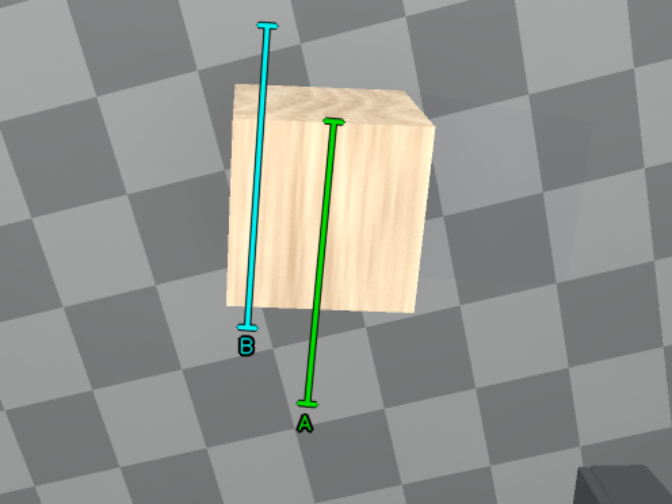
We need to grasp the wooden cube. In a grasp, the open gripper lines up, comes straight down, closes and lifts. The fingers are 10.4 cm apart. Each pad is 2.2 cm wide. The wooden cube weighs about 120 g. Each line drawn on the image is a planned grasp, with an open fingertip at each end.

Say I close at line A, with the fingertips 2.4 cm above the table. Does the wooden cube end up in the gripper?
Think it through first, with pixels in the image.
Open fingertips: (307, 403) and (333, 121)
Way in: a finger hits the wooden cube at (308, 139).
Answer: No
